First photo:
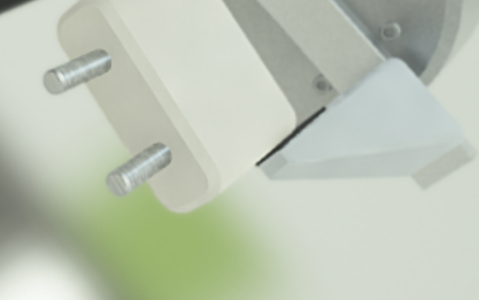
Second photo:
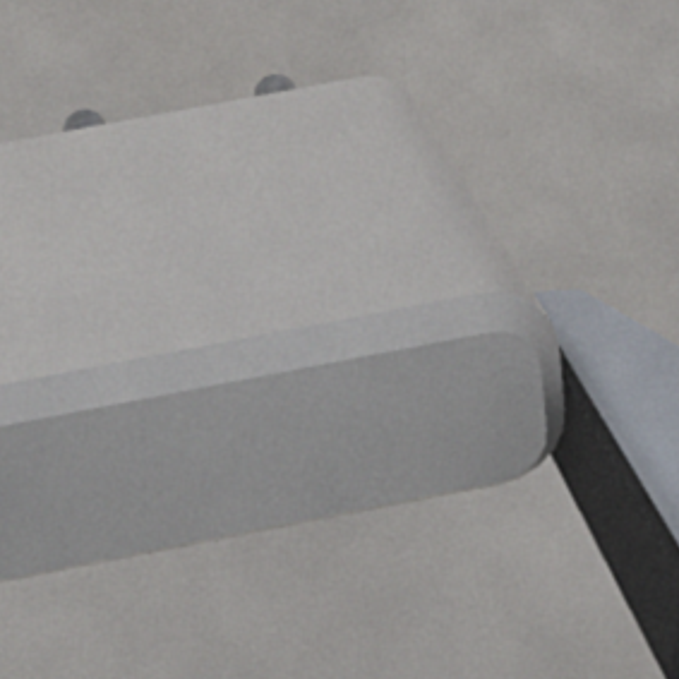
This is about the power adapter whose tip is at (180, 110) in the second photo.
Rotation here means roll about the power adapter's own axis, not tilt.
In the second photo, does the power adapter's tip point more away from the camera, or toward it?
Away

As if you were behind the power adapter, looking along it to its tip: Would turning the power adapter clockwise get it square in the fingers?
Yes

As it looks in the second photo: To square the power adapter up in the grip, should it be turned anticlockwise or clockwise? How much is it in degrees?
Clockwise, 8°

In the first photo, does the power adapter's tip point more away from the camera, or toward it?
Toward

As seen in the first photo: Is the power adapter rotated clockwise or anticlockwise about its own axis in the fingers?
Clockwise

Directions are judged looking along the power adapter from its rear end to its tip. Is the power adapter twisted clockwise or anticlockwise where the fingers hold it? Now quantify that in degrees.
Anticlockwise, 8°
